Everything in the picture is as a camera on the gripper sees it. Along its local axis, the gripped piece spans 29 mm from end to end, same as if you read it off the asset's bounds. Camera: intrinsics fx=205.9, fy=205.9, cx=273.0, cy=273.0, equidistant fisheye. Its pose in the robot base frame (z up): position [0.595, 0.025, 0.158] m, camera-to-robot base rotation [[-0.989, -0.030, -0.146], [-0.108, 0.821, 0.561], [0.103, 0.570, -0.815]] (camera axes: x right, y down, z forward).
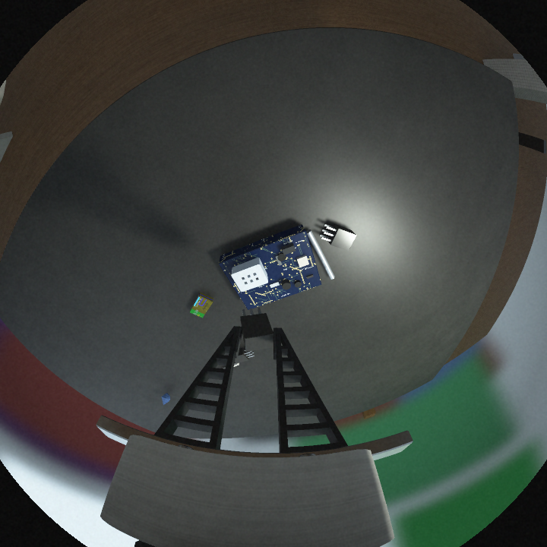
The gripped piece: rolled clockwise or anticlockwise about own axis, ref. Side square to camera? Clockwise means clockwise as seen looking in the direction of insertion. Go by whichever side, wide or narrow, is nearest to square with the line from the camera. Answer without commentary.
clockwise

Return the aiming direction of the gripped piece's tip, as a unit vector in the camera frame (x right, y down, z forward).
[-0.24, -0.45, 0.86]

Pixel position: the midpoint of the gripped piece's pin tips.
[251, 312]

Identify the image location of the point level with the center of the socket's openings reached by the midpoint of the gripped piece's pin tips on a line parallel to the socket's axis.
[250, 279]

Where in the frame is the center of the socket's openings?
[250, 278]

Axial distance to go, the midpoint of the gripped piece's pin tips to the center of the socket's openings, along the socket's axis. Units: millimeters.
36.8 mm

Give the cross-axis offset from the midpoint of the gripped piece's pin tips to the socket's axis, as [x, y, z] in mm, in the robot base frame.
[0.3, -0.8, 0.0]

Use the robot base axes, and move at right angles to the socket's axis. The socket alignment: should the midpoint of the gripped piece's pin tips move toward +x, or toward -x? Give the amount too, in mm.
+x, 0.3 mm

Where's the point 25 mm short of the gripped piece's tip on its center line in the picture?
[258, 338]

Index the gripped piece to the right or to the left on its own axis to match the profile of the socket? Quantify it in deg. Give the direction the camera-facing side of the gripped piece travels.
left, 22 deg

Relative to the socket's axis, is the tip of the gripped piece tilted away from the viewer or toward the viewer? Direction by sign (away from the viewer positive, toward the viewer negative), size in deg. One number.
8

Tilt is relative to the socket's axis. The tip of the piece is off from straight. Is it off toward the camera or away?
away

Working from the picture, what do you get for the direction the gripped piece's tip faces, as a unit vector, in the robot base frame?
[0.13, 0.14, -0.98]

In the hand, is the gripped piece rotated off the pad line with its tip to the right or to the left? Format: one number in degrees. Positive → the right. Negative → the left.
-14

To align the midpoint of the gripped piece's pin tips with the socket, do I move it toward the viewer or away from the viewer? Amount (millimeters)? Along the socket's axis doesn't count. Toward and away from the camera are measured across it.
toward, 0.8 mm

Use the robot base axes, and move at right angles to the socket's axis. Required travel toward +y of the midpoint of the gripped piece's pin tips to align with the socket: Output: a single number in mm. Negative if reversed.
-0.8

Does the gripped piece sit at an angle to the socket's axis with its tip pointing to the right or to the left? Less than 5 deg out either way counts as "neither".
left

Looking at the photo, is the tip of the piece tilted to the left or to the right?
To the left.

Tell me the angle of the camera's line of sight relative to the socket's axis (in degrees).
36 deg
